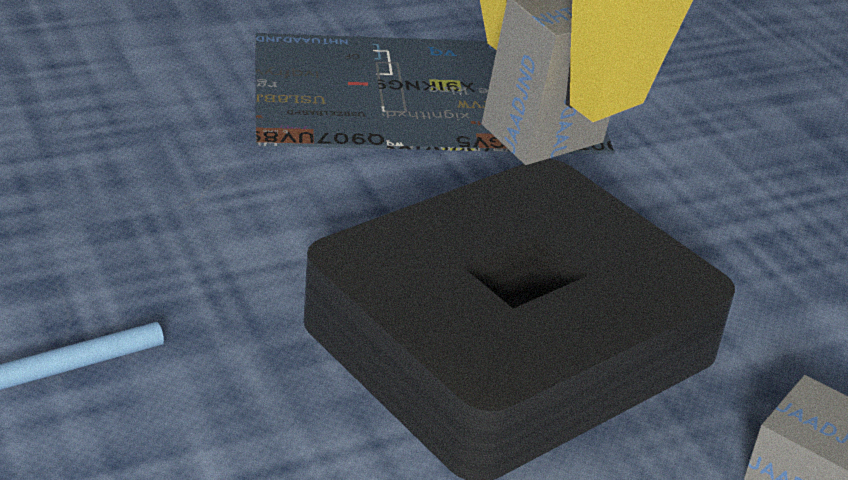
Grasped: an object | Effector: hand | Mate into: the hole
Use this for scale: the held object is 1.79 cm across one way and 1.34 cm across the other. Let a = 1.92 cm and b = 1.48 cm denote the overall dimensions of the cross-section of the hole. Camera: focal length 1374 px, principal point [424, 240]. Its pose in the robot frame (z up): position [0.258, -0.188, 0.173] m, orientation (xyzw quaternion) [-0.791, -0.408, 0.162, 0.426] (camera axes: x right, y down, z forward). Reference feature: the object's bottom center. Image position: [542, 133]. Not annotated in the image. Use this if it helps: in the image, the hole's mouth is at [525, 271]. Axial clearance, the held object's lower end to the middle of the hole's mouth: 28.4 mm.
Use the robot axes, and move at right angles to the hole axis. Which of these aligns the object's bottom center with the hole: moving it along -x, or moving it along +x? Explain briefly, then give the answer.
Move right ≈ 1.2 mm, along [0.73, 0.68, 0.00]
Move to the far side ≈ -3.7 mm, along [-0.68, 0.73, 0.00]
x: 1.2 × 0.73 + -3.7 × -0.68 = 3.4 mm
=> +x
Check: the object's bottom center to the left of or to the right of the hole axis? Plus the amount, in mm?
Left, 1.2 mm
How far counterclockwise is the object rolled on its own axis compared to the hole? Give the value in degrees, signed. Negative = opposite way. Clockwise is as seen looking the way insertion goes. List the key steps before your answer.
Across its bottom, its midline runs from [520, 113] to [564, 154]
Matched to the hole, that would run from [518, 114] to [566, 153]
So it's rolled about 4° clockwise
=> -4
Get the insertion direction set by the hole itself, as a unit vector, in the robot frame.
[0.00, 0.00, -1.00]
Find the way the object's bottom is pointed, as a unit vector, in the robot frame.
[-0.08, -0.01, -1.00]
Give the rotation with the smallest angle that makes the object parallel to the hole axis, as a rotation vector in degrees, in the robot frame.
[0, -5, 0]
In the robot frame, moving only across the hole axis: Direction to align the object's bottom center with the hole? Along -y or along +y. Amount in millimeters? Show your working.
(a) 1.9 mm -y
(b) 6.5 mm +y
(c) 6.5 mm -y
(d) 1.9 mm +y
Move right ≈ 1.2 mm, along [0.73, 0.68, 0.00]
Move to the far side ≈ -3.7 mm, along [-0.68, 0.73, 0.00]
y: 1.2 × 0.68 + -3.7 × 0.73 = -1.9 mm
=> a
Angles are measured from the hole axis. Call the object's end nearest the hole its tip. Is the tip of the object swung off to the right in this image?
No.
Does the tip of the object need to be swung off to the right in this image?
Yes.
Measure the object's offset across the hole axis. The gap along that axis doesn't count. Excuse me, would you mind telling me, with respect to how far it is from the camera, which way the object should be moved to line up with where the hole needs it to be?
Nearer the camera
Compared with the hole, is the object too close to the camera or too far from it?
Too far
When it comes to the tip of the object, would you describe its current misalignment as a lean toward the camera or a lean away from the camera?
Away
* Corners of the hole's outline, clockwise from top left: [462, 267], [537, 236], [588, 275], [513, 308]
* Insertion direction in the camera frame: [-0.09, 0.81, 0.58]
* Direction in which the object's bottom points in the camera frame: [-0.14, 0.77, 0.63]
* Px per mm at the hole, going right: 5.3
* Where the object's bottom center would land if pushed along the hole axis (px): [521, 259]
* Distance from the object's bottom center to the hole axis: 3.9 mm
